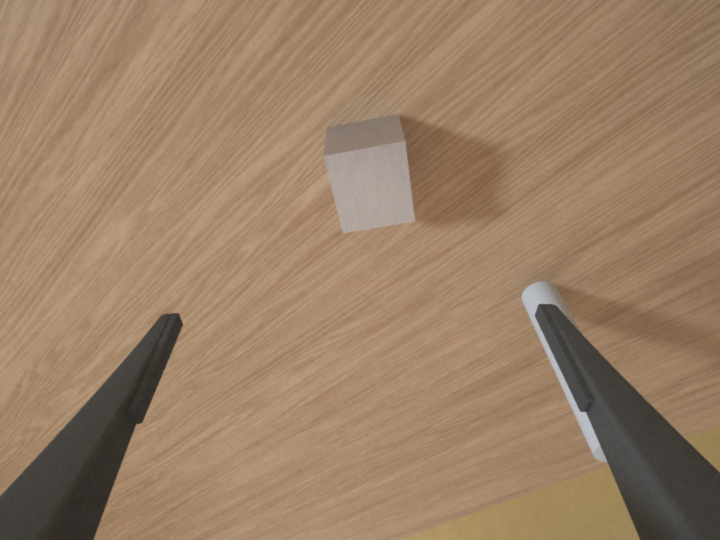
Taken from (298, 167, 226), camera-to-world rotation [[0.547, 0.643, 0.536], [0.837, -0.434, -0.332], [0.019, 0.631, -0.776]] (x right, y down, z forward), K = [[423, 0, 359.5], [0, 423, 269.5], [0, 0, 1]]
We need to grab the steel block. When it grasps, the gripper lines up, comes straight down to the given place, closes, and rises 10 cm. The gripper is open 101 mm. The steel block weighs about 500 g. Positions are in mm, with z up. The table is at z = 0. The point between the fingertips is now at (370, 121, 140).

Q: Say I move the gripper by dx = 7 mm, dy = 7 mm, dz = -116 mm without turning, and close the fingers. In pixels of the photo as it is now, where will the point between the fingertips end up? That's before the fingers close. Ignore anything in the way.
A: (373, 151)

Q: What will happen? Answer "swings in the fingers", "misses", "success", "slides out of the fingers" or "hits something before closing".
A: success

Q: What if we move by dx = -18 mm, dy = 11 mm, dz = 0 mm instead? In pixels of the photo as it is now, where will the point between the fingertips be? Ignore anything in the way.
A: (358, 254)

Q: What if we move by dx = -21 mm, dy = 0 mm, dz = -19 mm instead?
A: (318, 225)

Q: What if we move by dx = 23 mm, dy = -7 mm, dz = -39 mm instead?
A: (376, 284)

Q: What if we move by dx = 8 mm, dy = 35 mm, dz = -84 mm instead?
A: (434, 151)
